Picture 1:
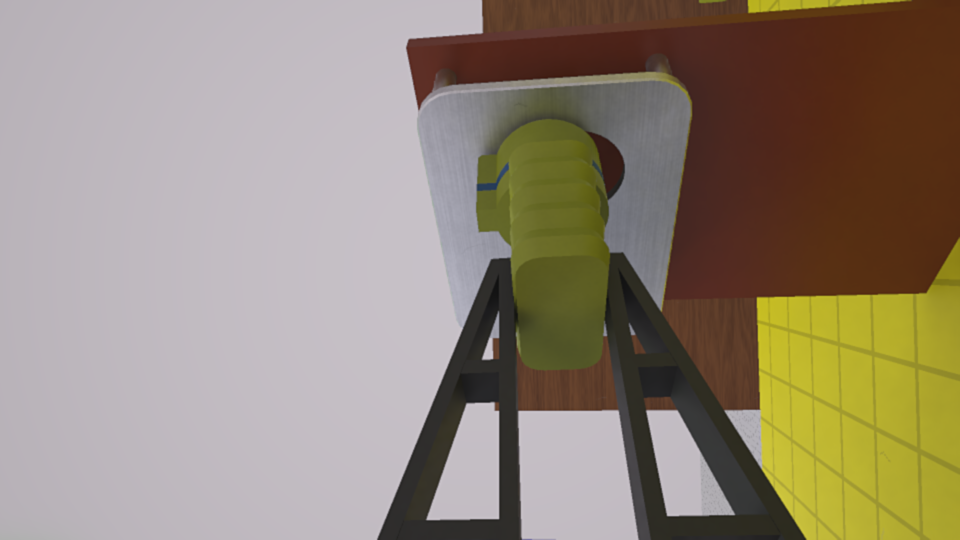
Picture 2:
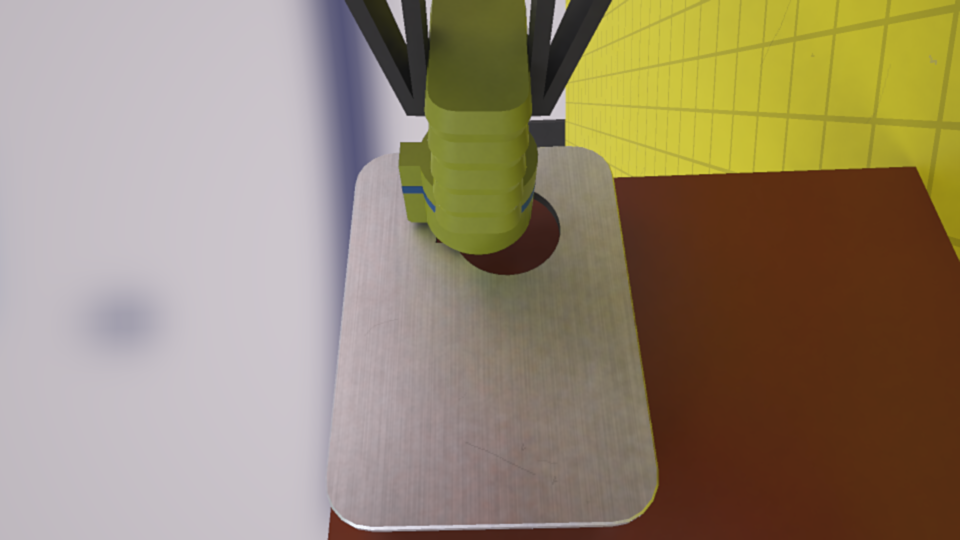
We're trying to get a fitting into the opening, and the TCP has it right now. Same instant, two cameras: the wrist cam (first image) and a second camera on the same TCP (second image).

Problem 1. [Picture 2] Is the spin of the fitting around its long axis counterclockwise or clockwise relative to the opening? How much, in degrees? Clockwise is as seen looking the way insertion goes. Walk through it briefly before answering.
Across its tip, its midline runs from (420,211) to (536,211)
Matched to the opening, that would run from (420,212) to (536,211)
So it's rolled about 1° clockwise
So: 1° clockwise

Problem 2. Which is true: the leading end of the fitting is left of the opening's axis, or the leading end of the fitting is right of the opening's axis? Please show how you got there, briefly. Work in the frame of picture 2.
Tip at (478,211), opening at (506,228)
Gap along the axis ≈ 0.6 mm
Pushed straight in, it lands at (478,213)
Its miss has a component of 27.5 px left
Scale that way ≈ 4.53 px/mm
Offset = 27.5 / 4.53 = 6.1 mm
So: left

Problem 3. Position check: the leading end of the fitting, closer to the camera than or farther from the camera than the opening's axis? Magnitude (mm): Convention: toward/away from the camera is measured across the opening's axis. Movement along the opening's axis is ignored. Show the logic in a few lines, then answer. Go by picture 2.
Picture 2: tip at (478,211), opening at (506,228)
Picture 1: tip at (546,161), opening at (573,173)
Let g be the gap along the axis, d the offset away from picture 2's camera, and s the offset to the right in picture 2
s ≈ -6.1 mm
In picture 2 it looks 3.7 mm out along the axis: 0.55 g + 0.83 d + 0.03 s = 3.7
In picture 1 it looks -3.4 mm out along the axis: 0.6 g - 0.8 d + 0.04 s = -3.4
Solving: g = 0.5 mm, d = 4.3 mm
So: 4.3 mm farther

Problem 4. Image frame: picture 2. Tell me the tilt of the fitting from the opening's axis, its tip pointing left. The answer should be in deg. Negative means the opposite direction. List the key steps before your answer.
Tip at (478,211)
30 mm back along its center line: (478,115)
If it were straight, that would be at (471,116)
The difference has a component of 6.7 px right
At about 5.55 px/mm, that's 6.7 / 5.55 = 1.2 mm
Its rear end leans asin(1.2 / 30) = 2° that way, so its tip points left
So: 2
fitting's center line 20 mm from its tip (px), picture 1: (551,218)
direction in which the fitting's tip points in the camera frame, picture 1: [0.02, -0.71, 0.71]
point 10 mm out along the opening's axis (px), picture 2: (506,201)
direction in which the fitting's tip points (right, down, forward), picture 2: [0.00, 0.50, 0.87]
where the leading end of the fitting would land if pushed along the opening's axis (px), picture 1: (546,160)
